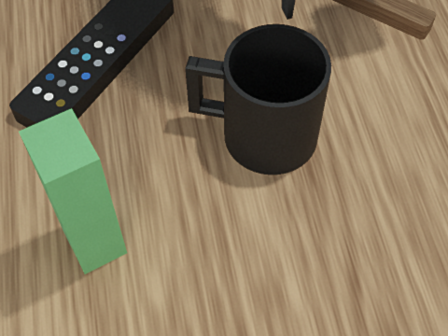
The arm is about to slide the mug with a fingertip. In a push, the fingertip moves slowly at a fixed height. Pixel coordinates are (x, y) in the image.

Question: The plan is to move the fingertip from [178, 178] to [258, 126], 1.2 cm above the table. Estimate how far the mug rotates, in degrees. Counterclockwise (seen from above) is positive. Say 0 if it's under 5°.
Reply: 0
